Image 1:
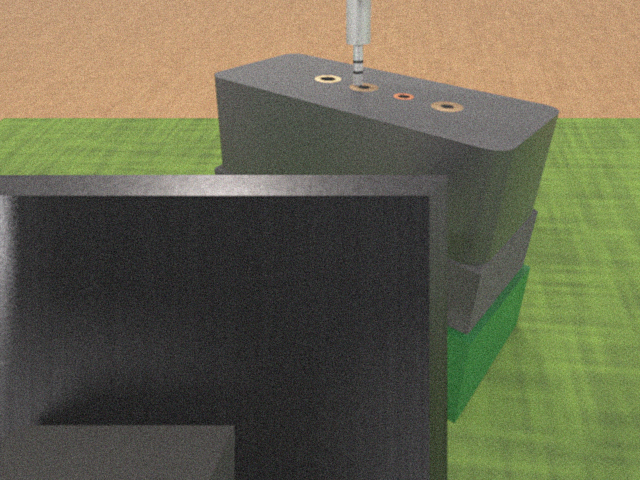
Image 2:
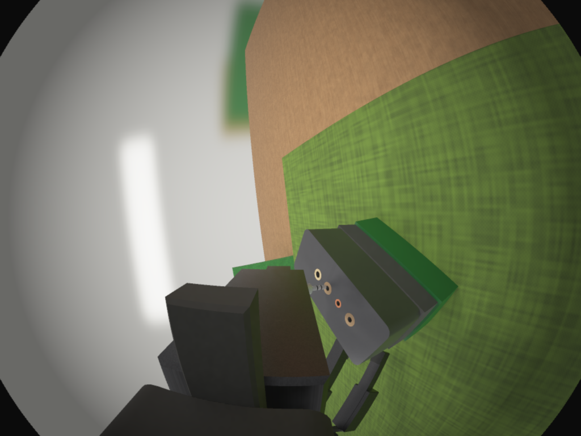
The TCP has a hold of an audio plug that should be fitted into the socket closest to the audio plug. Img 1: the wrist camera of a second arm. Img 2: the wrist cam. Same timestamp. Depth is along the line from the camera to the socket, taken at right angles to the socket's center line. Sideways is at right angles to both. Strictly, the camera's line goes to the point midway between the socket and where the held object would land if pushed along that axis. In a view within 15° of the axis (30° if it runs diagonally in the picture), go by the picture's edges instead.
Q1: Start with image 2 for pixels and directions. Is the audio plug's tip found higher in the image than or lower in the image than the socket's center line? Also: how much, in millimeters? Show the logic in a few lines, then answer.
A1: Tip at [325, 286], socket at [327, 288]
Gap along the axis ≈ 0.2 mm
Pushed straight in, it lands at [325, 286]
Its miss has a component of 1.8 px up in the image
Scale that way ≈ 1.27 px/mm
Offset = 1.8 / 1.27 = 1.4 mm
=> higher, 1.4 mm

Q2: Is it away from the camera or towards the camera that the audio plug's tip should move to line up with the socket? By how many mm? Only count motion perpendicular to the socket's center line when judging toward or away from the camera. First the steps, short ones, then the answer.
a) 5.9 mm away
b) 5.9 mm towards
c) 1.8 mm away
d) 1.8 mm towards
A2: Image 2: tip at [325, 286], socket at [327, 288]
Image 1: tip at [357, 85], socket at [364, 87]
Let g be the gap along the axis, d the offset away from image 2's camera, and s the offset downward in image 2
s ≈ -1.4 mm
In image 2 it looks 1.2 mm out along the axis: 0.82 g + 0.57 d = 1.2
In image 1 it looks -2.2 mm across the axis (right is positive): -0.94 d + 0.35 s = -2.2
Solving: g = 0.2 mm, d = 1.8 mm
=> d
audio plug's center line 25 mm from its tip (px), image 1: [358, 7]
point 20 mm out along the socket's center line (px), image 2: [305, 293]
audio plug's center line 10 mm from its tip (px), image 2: [314, 288]
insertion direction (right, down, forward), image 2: [0.89, 0.00, 0.45]
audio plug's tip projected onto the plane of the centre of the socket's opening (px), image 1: [357, 86]

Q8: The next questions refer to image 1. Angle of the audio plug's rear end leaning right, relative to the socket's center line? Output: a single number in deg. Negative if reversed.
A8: -3
